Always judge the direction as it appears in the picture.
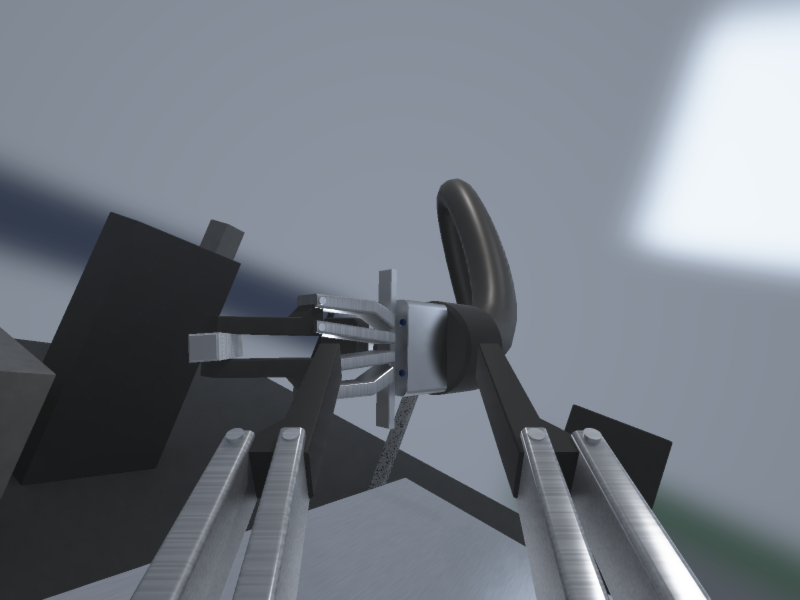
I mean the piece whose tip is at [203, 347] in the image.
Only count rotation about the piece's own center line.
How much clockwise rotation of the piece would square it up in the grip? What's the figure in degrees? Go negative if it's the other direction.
5
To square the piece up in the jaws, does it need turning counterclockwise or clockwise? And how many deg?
clockwise, 5 degrees
